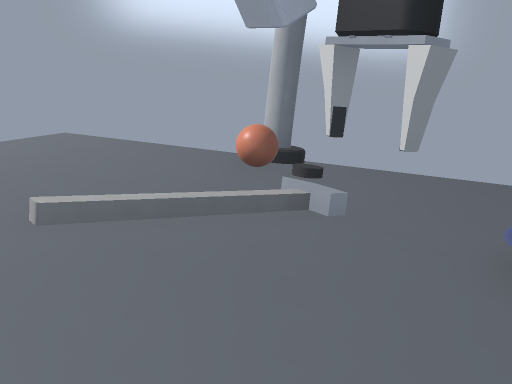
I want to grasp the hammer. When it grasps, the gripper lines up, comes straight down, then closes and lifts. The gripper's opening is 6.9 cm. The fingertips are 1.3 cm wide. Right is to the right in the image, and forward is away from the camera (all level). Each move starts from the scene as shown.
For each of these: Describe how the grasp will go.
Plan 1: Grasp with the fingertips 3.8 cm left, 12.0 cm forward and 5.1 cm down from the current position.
The fingers miss it, and close on air.
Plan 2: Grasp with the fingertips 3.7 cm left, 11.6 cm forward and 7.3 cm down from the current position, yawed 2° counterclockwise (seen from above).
It's held firmly, and lifts cleanly.
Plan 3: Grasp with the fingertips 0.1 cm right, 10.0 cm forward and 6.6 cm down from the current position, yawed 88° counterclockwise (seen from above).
It's held firmly, and lifts cleanly.
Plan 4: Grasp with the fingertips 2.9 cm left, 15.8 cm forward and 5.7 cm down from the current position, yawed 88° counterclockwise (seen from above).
It's held firmly, and lifts cleanly.
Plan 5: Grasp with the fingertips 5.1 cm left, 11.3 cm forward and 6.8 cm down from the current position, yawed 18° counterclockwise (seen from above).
It's held firmly, and lifts cleanly.
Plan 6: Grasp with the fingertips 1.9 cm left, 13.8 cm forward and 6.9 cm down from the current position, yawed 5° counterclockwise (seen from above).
A finger hits the hammer on the way in.
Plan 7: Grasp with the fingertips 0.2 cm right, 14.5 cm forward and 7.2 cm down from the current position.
The fingers miss it, and close on air.
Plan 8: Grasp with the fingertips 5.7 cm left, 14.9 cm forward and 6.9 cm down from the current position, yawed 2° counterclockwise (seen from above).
A finger hits the hammer on the way in.
